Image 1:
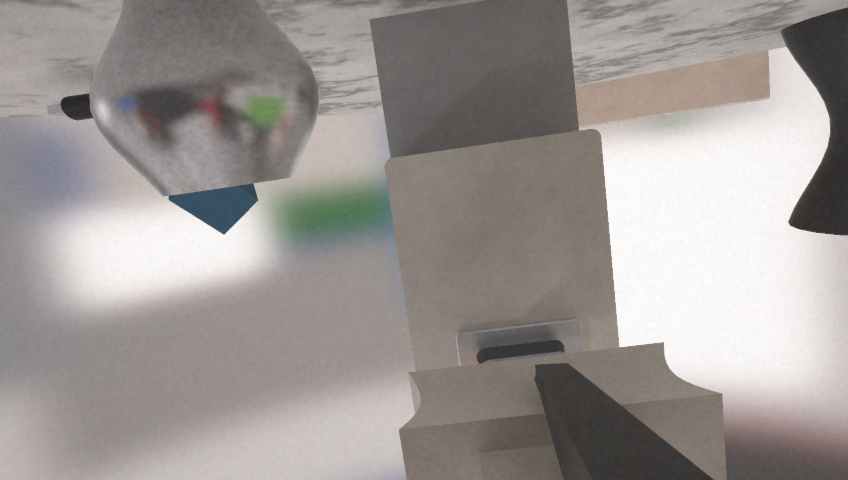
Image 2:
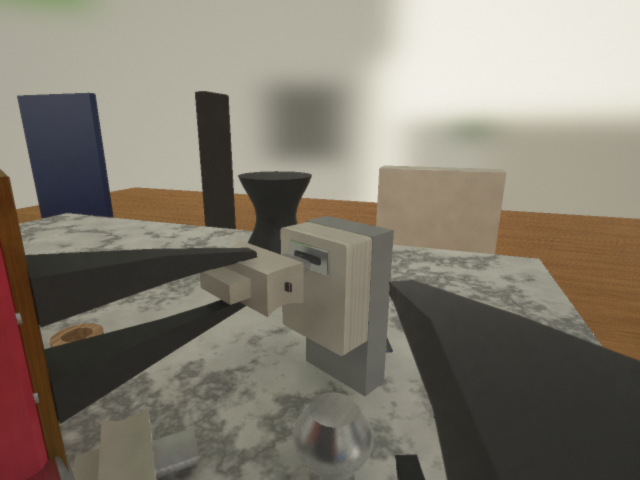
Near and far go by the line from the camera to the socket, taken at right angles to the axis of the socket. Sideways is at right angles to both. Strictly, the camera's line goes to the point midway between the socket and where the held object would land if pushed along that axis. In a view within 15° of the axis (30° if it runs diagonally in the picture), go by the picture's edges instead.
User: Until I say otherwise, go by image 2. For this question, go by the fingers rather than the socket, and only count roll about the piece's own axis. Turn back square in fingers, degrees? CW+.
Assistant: +4°

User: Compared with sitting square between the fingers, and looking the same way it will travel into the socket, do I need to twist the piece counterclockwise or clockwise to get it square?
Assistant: clockwise
